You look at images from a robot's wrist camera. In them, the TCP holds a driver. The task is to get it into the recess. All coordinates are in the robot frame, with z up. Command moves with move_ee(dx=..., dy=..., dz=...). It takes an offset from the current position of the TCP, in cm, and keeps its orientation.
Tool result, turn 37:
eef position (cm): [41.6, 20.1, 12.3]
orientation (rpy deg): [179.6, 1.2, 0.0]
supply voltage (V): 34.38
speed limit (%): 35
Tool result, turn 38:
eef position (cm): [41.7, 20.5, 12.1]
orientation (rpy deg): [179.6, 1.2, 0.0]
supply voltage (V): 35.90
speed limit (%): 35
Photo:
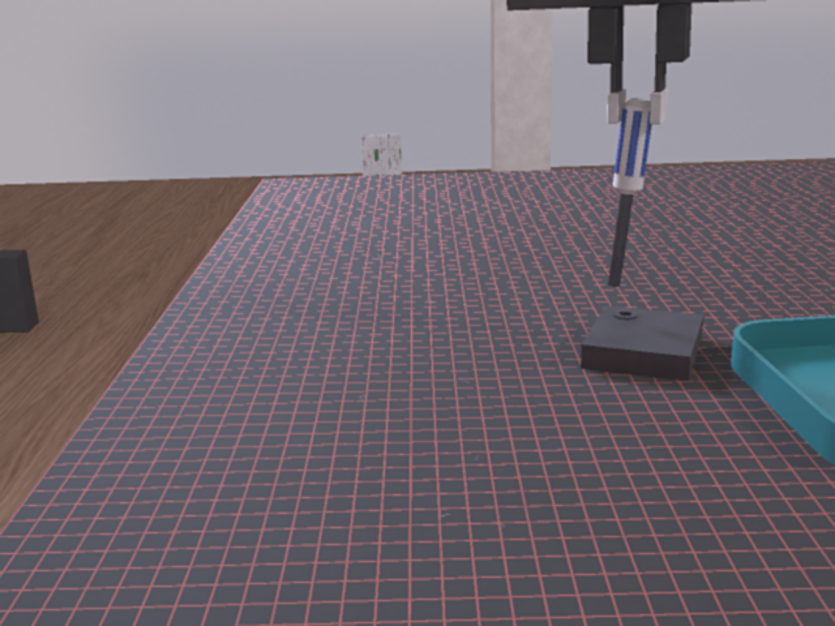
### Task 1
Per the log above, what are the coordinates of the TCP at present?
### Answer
[41.7, 20.5, 12.1]
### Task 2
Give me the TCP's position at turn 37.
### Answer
[41.6, 20.1, 12.3]
